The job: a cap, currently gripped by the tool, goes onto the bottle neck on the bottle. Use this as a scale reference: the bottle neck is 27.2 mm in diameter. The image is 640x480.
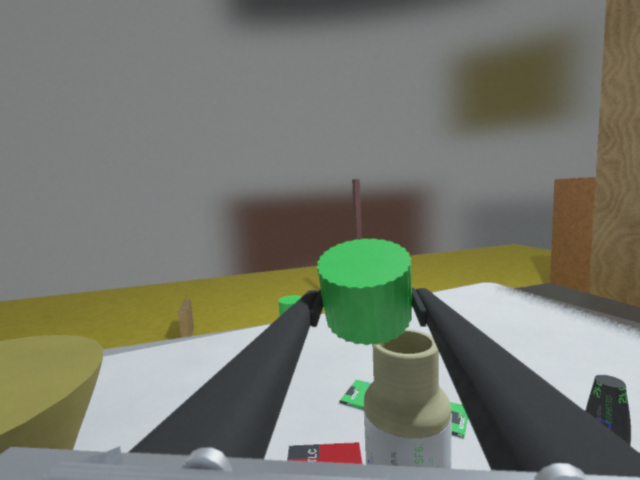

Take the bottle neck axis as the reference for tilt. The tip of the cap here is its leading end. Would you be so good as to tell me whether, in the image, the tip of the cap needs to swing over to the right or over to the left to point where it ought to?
It needs to swing 2° over to the left.
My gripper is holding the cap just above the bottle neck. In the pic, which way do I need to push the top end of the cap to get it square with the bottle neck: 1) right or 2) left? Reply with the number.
1
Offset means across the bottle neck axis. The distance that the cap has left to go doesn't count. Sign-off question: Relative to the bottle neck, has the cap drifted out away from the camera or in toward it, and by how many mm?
In toward the camera, 10.7 mm
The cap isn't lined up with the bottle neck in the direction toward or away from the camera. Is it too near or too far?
Too near
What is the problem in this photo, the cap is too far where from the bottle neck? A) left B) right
A
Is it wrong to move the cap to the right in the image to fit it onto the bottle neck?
No
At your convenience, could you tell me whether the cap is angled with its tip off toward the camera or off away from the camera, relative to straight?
Away
